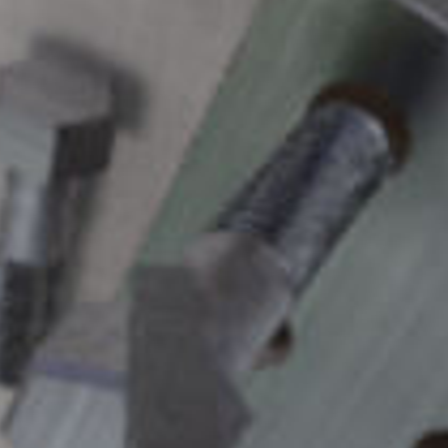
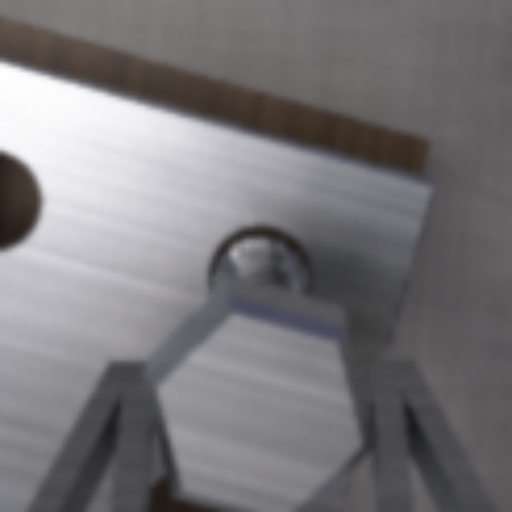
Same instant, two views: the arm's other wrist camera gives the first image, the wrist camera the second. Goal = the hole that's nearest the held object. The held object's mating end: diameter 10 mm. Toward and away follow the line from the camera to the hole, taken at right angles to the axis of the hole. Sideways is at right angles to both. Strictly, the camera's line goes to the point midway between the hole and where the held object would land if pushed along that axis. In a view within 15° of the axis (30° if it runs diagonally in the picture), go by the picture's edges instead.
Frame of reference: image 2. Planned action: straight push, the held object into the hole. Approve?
Yes. It's lined up and straight, so guide it straight in.
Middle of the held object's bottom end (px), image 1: [344, 148]
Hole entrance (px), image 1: [357, 131]
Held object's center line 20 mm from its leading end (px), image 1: [257, 257]
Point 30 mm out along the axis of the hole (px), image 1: [224, 297]
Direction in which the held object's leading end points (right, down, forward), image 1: [0.46, -0.45, 0.76]
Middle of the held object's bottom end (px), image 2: [260, 283]
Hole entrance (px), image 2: [260, 277]
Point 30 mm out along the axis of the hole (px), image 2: [260, 344]
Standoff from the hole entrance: 3 mm
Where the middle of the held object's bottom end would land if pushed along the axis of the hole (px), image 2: [260, 277]
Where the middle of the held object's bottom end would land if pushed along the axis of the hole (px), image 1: [357, 131]
